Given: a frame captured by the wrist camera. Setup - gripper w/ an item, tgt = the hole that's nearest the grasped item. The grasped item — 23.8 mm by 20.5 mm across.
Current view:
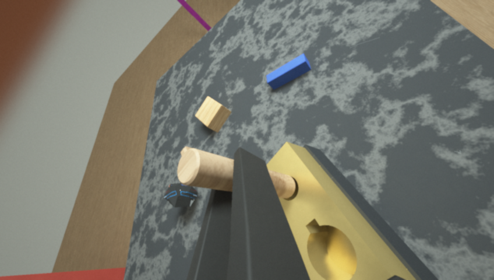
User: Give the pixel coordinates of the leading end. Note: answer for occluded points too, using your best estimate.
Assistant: (285, 186)
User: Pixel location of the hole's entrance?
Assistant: (288, 188)
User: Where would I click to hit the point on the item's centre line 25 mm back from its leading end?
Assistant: (269, 183)
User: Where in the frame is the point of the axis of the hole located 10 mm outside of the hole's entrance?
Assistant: (281, 187)
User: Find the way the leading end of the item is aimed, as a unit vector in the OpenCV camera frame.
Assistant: [0.66, 0.27, 0.70]
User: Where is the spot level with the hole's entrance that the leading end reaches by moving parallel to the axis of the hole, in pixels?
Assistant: (287, 186)
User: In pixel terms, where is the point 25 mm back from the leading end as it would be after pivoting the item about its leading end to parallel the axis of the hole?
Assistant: (266, 184)
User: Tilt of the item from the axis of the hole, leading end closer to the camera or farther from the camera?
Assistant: Farther
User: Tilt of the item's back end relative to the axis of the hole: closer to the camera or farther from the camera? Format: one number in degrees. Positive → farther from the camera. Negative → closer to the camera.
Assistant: -6
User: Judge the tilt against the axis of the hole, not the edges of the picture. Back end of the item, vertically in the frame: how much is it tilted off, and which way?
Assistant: 3°, up
